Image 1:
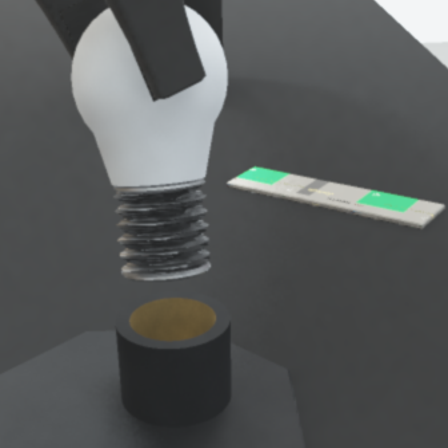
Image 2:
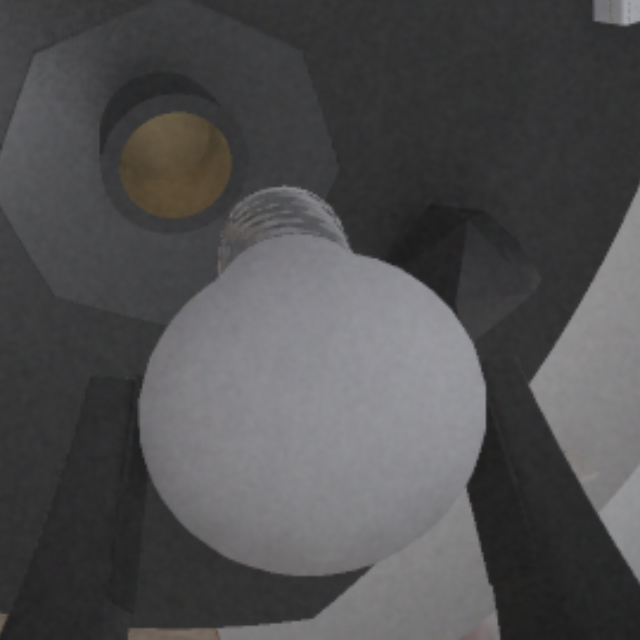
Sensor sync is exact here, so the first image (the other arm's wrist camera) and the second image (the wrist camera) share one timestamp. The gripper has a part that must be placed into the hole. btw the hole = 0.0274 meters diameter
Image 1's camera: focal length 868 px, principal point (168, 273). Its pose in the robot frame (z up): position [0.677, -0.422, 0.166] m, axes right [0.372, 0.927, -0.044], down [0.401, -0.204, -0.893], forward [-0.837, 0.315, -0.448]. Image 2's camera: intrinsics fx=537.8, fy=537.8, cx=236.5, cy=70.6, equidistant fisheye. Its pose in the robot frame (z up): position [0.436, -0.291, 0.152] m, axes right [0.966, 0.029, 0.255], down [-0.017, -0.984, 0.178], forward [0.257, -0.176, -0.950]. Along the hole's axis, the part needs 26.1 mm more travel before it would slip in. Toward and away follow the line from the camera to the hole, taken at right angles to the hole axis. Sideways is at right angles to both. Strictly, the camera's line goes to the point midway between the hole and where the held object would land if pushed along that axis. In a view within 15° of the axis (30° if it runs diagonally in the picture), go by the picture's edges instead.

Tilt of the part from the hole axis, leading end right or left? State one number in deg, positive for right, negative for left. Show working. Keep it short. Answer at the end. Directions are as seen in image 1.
Leading end at (166, 272)
30 mm back along its center line: (157, 165)
If it were straight, that would be at (161, 171)
The difference has a component of 4.0 px left
At about 3.69 px/mm, that's 4.0 / 3.69 = 1.1 mm
Its rear end leans asin(1.1 / 30) = 2° that way, so its leading end points right
Final answer: 2
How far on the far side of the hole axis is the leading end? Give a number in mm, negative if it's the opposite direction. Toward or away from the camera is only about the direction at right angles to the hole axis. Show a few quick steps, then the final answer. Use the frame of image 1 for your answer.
Image 1: leading end at (166, 272), hole at (172, 318)
Image 2: leading end at (281, 239), hole at (176, 167)
Let g be the gap along the axis, d the offset away from image 1's camera, and s the offset to the right in image 1
s ≈ -1.2 mm
In image 1 it looks 13.0 mm out along the axis: 0.87 g + 0.49 d = 13.0
In image 2 it looks 23.0 mm out along the axis: 0.38 g - 0.62 d - 0.68 s = 23.0
Solving: g = 26.1 mm, d = -19.8 mm
Final answer: -19.8
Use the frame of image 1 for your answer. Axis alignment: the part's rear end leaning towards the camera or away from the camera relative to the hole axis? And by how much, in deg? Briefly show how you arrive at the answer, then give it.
If it were straight, the part would be seen about 63° from end-on
It's seen about 79° from end-on
Its rear end leans 79 - 63 = 16° away from the camera, so its leading end points towards the camera
Final answer: Away, 16 degrees
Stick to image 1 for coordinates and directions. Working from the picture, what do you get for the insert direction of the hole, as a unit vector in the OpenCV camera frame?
[0.04, 0.89, 0.45]
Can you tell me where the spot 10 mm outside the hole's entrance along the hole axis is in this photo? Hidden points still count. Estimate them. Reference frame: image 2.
(183, 182)
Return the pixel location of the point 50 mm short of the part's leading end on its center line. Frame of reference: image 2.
(309, 396)
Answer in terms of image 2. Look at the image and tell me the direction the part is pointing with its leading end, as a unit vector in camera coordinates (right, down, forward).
[0.00, -0.12, 0.99]
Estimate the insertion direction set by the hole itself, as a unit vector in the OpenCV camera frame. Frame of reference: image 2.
[-0.26, -0.18, 0.95]
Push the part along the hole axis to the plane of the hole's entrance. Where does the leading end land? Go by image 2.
(247, 192)
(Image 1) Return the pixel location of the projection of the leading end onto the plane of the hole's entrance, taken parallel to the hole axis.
(170, 351)
